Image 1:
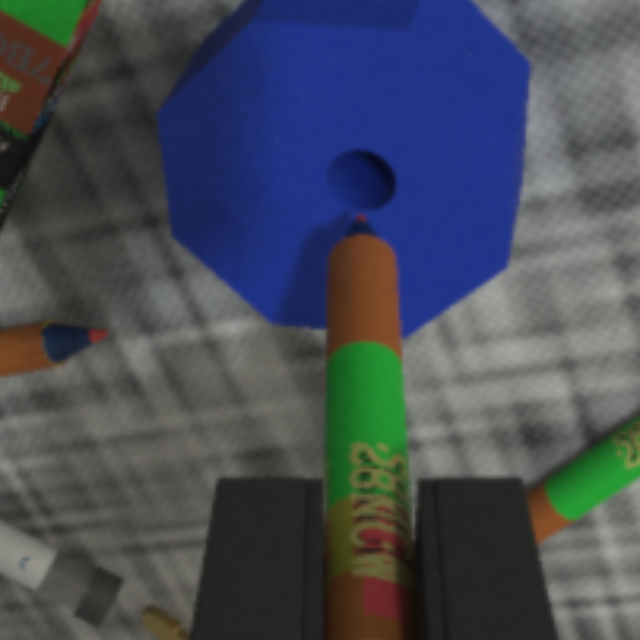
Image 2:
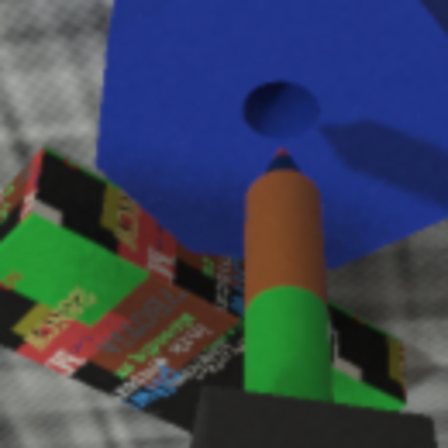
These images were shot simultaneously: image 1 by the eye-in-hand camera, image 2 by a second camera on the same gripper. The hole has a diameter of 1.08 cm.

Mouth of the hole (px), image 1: x=361, y=180
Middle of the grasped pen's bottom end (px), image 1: x=360, y=216
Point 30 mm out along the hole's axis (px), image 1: x=319, y=296
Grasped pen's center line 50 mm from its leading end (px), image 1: x=366, y=451
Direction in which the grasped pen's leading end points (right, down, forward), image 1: [0.00, -0.61, 0.79]
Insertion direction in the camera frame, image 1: [0.20, -0.60, 0.77]
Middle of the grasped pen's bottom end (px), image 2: x=282, y=150
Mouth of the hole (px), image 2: x=281, y=110
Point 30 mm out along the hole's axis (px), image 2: x=276, y=273
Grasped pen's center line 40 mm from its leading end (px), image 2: x=287, y=344
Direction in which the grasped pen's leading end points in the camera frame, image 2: [0.00, -0.61, 0.79]
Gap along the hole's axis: 9.6 mm
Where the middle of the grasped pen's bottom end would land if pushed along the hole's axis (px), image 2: x=283, y=101
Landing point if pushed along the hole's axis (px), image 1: x=372, y=182
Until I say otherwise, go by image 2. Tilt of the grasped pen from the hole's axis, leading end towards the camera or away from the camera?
Away
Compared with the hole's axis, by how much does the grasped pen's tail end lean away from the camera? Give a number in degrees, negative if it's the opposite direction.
-11
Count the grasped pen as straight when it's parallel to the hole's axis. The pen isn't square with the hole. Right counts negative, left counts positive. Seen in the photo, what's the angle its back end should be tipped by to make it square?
2°
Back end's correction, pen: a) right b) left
b
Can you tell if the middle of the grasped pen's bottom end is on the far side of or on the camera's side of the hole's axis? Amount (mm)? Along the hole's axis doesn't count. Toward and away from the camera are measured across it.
Camera's side, 1.7 mm
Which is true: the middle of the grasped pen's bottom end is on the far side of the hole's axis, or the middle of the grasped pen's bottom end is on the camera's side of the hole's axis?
Camera's side
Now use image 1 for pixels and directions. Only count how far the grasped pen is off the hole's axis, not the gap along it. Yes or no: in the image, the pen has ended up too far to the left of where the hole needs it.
No
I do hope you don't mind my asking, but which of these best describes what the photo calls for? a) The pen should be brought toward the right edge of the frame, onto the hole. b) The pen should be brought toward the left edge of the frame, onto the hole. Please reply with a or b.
b
